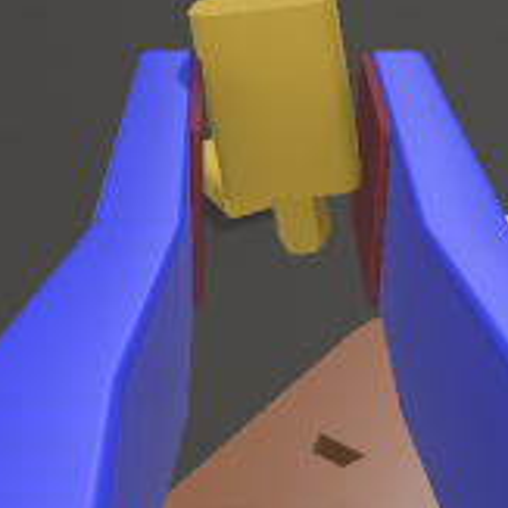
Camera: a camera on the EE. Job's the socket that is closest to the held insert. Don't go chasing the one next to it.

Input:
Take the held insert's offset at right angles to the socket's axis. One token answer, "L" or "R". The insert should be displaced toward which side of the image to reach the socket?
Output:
R
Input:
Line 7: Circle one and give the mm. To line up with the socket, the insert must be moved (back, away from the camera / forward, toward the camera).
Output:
Forward, toward the camera, 3 mm
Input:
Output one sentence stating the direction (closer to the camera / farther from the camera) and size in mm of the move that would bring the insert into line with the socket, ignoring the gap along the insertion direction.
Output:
Move it 3 mm closer to the camera.
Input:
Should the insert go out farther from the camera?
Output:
No
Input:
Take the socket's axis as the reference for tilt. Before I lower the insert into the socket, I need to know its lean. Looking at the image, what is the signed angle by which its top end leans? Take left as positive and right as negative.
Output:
5°
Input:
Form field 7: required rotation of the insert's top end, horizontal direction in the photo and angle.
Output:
Right, 5°
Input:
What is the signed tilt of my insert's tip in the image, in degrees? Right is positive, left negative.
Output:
5°
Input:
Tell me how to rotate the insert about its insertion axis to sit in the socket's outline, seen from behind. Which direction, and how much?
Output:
Clockwise, 30 degrees
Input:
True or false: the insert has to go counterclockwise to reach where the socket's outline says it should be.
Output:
False.
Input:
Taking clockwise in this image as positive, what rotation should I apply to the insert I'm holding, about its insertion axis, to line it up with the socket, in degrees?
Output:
+30°
